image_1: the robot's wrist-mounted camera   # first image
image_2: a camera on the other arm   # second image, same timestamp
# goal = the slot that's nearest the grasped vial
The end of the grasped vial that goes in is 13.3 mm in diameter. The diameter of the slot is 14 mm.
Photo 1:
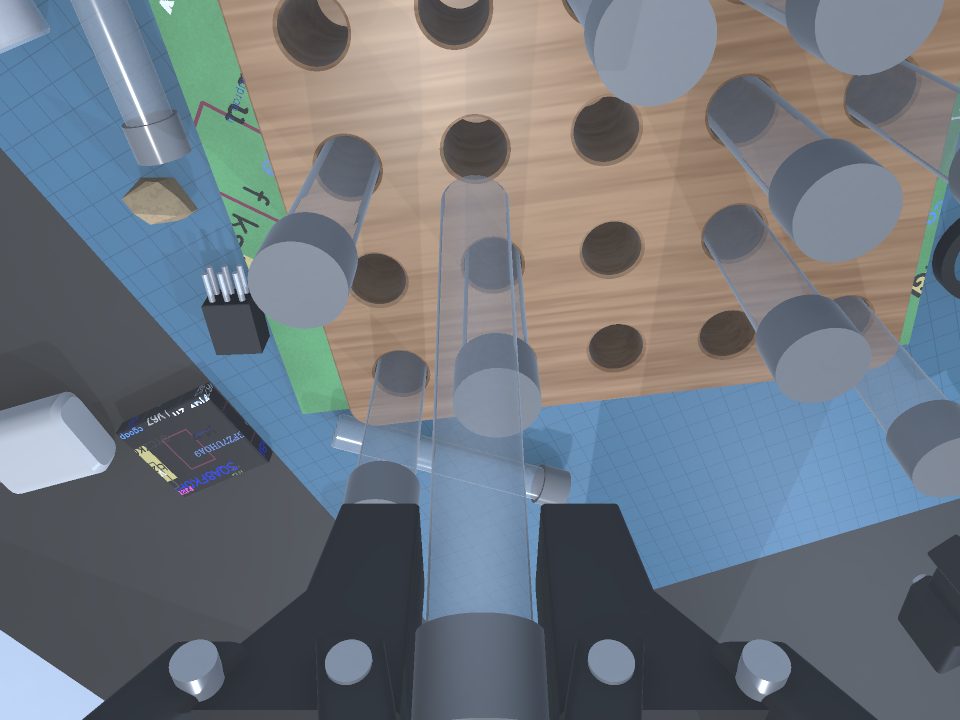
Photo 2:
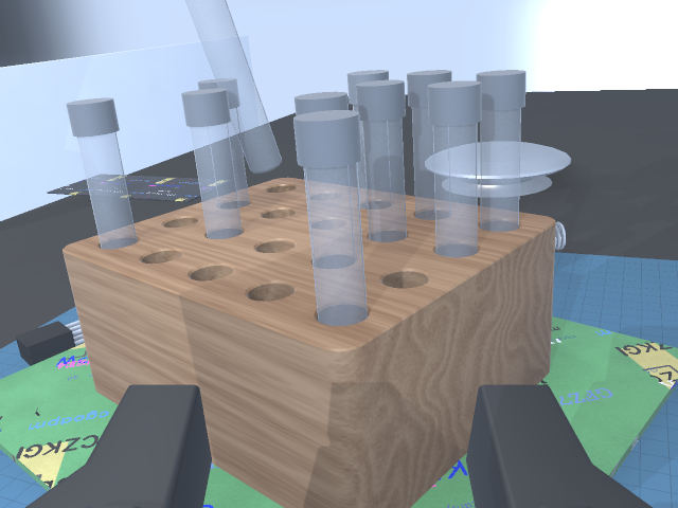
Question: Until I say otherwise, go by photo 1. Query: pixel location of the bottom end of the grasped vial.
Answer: (474, 200)
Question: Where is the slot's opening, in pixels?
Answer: (475, 150)
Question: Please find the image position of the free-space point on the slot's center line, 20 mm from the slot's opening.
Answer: (474, 185)
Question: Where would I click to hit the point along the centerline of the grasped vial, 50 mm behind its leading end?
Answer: (477, 409)
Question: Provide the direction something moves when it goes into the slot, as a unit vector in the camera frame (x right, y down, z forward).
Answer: [0.00, -0.58, 0.82]
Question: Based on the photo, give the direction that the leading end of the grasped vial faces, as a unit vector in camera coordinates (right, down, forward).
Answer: [-0.01, -0.77, 0.63]
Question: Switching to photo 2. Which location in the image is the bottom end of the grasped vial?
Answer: (266, 166)
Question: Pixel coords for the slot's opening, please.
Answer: (278, 212)
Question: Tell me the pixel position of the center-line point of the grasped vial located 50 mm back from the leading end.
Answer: (221, 42)
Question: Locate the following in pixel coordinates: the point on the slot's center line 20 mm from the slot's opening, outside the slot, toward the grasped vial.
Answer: (273, 165)
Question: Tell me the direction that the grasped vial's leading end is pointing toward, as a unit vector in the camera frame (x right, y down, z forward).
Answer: [0.27, 0.82, 0.50]
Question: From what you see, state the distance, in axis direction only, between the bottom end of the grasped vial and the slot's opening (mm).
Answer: 20.1 mm
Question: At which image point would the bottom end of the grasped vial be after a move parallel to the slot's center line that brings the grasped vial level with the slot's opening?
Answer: (272, 214)
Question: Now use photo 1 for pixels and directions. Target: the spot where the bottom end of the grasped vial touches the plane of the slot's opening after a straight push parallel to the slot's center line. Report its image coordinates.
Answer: (475, 164)
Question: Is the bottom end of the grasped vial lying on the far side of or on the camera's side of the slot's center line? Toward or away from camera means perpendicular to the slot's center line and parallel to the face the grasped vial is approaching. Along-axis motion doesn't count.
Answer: far side
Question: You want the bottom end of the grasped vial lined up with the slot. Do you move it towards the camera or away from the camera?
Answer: towards
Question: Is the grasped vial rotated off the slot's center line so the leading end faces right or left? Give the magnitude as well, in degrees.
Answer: left, 1°
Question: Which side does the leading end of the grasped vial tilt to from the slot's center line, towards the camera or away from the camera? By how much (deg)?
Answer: towards, 16°
